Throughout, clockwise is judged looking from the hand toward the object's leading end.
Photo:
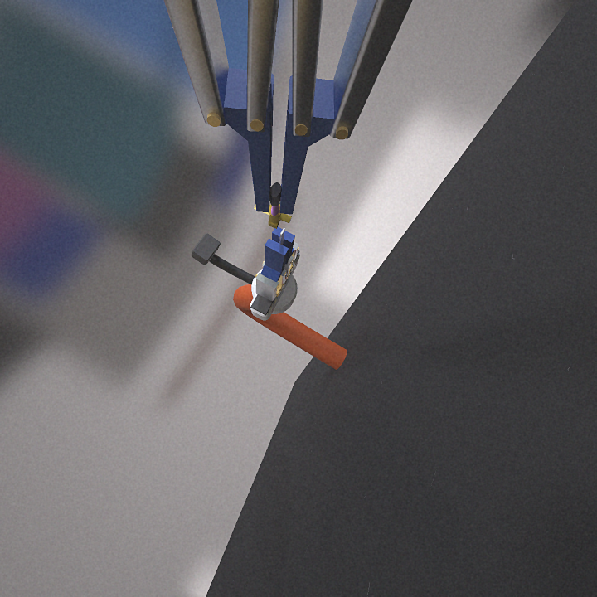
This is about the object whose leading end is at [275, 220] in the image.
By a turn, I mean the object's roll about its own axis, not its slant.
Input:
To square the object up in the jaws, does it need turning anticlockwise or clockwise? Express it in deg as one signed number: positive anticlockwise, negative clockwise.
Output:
18
